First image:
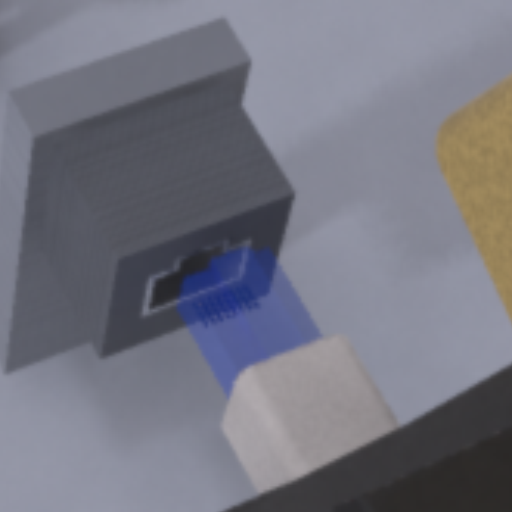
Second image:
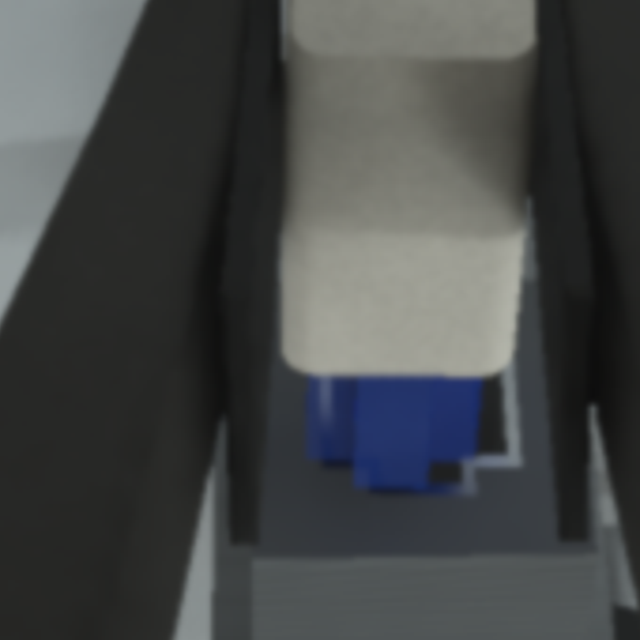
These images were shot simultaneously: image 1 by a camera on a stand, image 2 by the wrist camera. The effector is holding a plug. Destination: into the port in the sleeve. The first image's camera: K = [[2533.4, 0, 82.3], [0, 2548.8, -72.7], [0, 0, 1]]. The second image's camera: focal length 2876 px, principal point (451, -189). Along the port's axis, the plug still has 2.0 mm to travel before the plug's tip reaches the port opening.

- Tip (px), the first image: (221, 275)
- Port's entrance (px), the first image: (196, 277)
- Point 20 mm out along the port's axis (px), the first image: (274, 414)
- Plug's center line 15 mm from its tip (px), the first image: (281, 378)
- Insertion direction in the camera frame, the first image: [-0.43, -0.72, 0.54]
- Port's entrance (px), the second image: (418, 413)
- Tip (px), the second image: (390, 422)
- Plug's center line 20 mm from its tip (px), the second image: (399, 246)
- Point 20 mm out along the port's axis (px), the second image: (431, 241)
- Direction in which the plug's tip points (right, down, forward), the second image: [-0.04, 0.72, 0.69]
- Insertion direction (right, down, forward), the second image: [-0.05, 0.72, 0.70]
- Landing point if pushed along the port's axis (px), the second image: (389, 438)
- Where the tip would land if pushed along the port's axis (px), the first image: (214, 262)
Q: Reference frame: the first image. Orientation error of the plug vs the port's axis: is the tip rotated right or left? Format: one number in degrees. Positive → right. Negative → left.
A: 0
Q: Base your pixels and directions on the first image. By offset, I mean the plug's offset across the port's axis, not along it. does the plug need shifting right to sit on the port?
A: no
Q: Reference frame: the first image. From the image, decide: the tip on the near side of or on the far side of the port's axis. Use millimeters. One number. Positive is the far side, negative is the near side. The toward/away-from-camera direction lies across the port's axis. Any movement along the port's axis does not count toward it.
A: -1.1
